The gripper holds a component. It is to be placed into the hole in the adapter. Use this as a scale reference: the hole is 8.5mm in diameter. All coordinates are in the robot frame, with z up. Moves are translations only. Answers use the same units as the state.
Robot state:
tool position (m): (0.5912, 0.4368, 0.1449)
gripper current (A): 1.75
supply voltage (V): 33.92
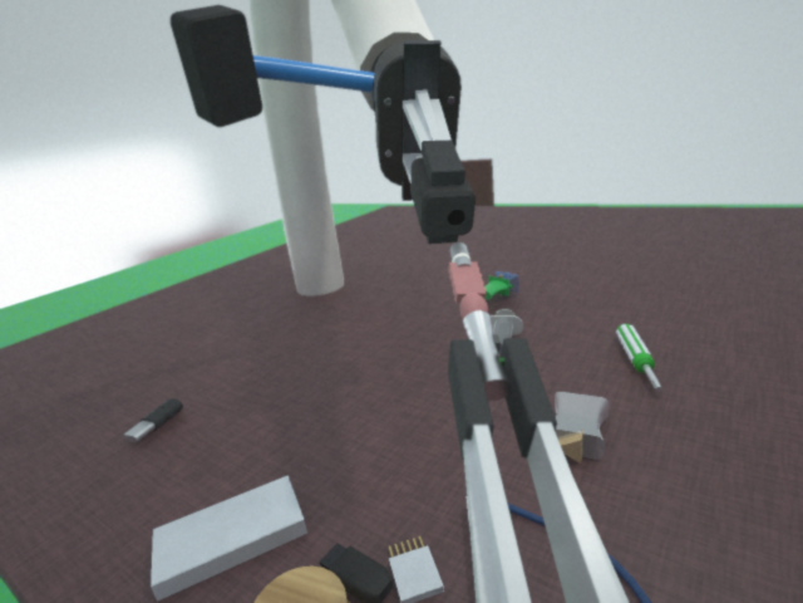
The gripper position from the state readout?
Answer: (0.5912, 0.4368, 0.1449)
